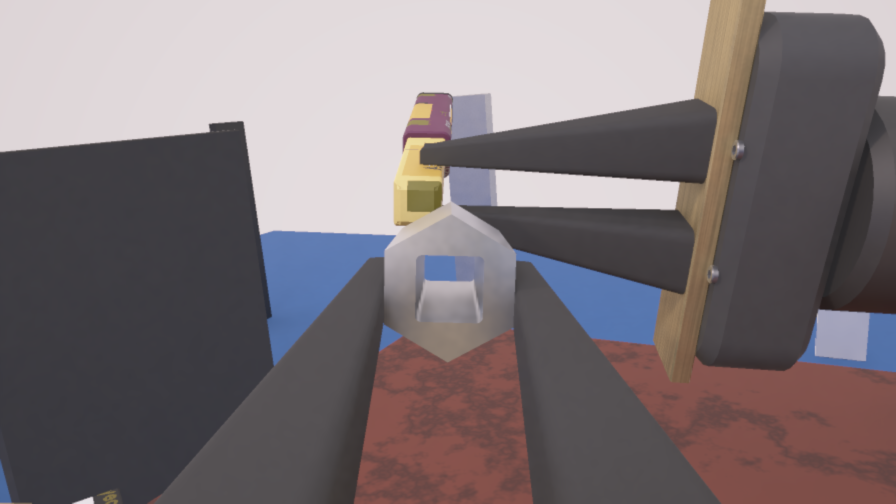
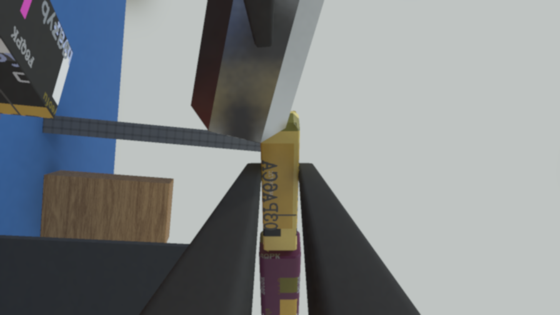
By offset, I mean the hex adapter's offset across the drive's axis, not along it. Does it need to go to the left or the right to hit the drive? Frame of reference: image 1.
left
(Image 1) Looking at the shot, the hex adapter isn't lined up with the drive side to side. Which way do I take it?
Left
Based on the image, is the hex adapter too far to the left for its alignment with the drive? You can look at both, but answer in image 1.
No
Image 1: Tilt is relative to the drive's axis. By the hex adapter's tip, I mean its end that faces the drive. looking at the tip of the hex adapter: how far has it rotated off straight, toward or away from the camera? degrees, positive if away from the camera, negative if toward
+15°
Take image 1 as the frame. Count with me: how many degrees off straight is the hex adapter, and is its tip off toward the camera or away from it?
15 degrees, away from the camera.
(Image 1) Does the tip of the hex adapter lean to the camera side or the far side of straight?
It leans to the far side, by 15°.
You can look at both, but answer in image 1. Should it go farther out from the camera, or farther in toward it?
Farther in toward the camera, 11.7 mm.
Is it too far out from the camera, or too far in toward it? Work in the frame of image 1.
Too far out from the camera, 11.7 mm.
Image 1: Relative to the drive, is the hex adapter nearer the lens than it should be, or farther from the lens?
Farther
